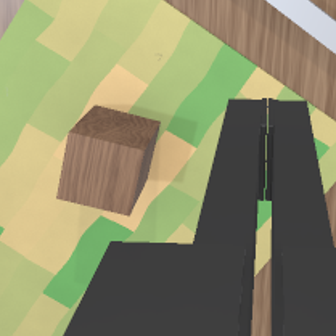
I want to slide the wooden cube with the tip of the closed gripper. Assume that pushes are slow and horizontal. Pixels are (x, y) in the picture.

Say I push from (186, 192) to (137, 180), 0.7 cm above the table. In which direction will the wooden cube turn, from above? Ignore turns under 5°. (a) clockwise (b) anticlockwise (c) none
a
